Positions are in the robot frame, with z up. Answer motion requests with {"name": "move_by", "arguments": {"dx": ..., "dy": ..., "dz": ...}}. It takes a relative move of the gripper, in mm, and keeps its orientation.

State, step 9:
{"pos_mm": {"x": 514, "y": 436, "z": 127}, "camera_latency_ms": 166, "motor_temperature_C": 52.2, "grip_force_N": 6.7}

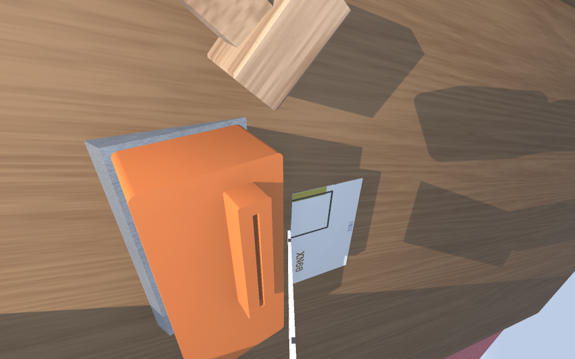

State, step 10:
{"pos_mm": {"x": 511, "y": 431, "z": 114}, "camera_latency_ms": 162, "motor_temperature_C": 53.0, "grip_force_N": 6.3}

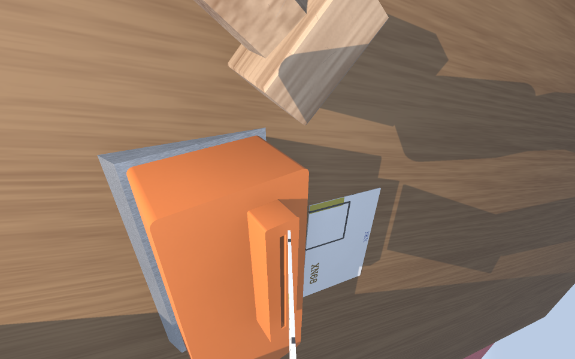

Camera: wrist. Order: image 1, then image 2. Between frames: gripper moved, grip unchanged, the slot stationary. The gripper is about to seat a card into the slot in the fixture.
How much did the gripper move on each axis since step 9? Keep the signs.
{"x": -3, "y": -5, "z": -13}
